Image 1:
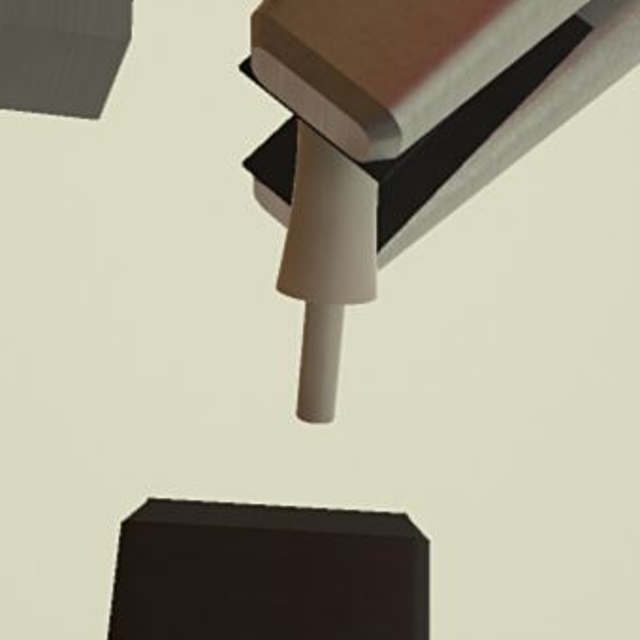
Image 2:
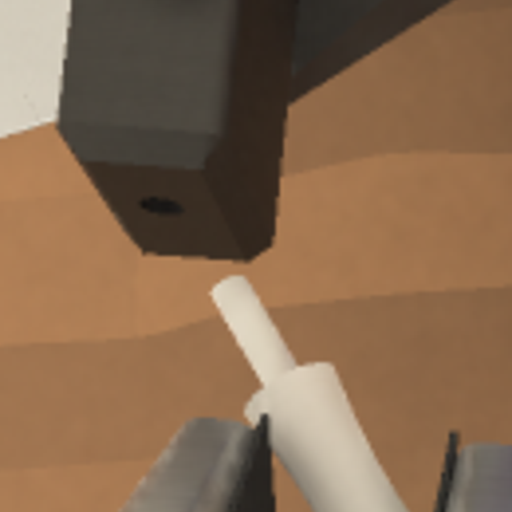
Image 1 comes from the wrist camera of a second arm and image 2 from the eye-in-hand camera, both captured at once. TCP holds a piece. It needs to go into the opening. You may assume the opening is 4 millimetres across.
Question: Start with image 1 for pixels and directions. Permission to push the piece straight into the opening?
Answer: Not yet. Swing the piece's back end 2° to the left and 34° further from the camera, pivoting on its tip. Shift the piece 1 mm to the left and 7 mm further from the camera. Then push it straight in.
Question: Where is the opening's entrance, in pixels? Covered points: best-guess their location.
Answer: (296, 517)
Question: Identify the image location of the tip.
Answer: (315, 417)
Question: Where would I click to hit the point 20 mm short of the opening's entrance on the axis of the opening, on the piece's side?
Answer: (307, 308)
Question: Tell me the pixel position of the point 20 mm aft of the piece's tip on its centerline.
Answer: (335, 194)
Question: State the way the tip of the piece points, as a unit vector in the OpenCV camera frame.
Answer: [-0.08, 0.98, 0.15]
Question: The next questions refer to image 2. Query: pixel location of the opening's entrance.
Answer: (162, 206)
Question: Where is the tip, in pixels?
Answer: (228, 286)
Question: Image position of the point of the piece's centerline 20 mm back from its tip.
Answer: (336, 471)
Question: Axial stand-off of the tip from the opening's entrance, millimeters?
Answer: 7 mm
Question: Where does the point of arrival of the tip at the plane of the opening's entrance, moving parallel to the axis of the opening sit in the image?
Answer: (236, 207)
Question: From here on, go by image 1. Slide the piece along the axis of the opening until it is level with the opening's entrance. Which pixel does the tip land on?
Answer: (311, 503)
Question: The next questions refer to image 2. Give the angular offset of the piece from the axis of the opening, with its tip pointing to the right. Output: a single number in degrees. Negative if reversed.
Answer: -33
